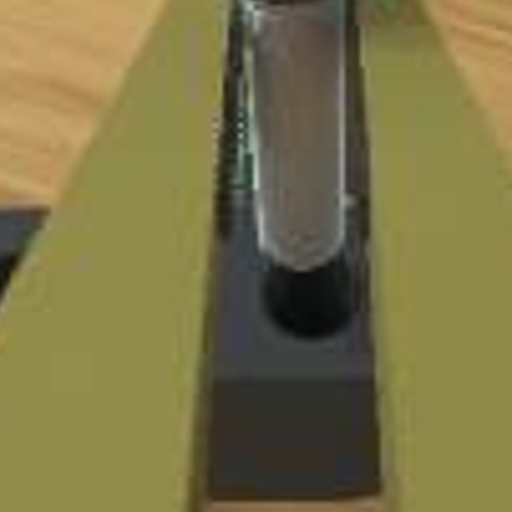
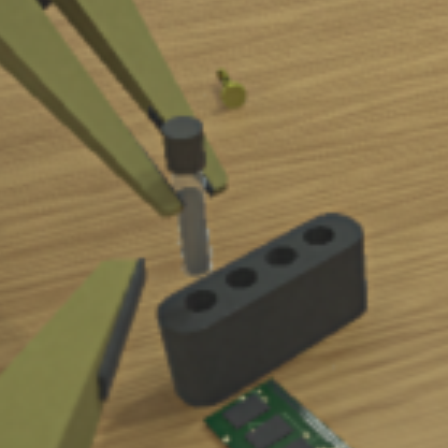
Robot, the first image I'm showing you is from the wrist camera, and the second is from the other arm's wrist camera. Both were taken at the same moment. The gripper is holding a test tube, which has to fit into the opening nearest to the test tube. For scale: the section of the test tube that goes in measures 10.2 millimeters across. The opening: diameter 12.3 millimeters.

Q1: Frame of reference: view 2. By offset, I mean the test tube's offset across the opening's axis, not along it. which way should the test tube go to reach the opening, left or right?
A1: left

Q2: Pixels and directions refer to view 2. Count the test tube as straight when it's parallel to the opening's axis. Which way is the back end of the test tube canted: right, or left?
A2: It's canted right.

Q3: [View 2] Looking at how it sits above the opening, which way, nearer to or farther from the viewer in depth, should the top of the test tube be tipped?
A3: Away from the viewer

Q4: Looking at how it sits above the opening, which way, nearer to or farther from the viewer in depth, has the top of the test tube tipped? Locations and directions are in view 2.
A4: Toward the viewer
